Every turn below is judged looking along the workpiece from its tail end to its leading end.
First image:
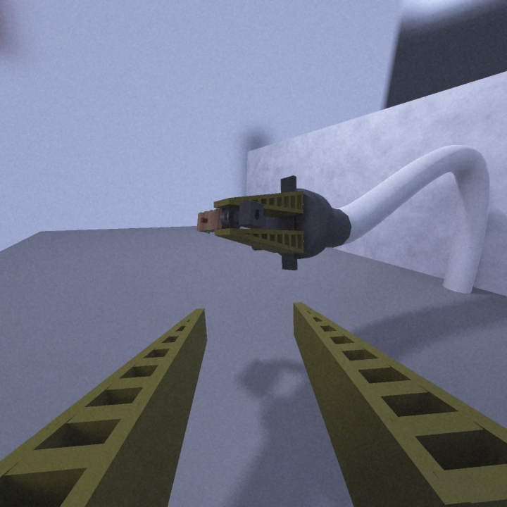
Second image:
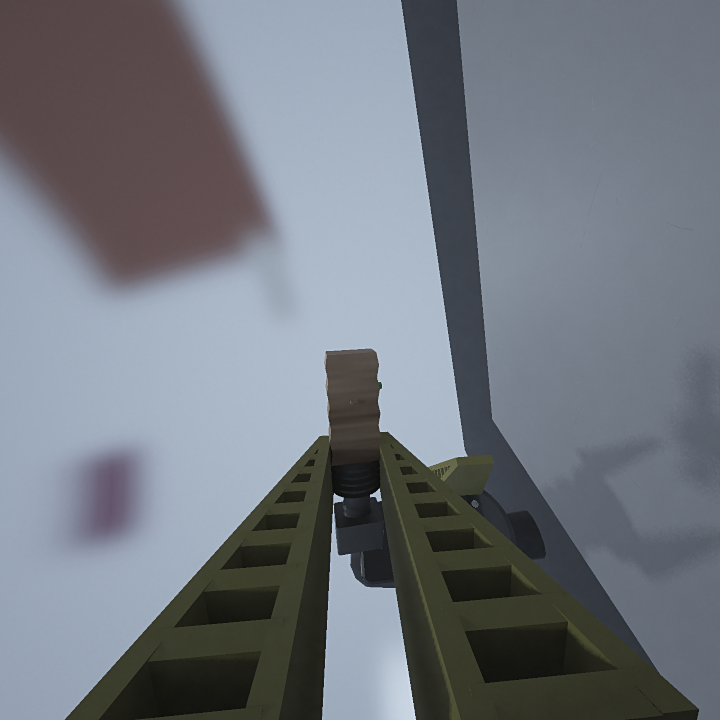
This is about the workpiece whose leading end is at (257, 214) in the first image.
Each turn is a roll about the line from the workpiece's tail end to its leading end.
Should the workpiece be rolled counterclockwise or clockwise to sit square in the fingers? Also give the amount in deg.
clockwise, 7 deg
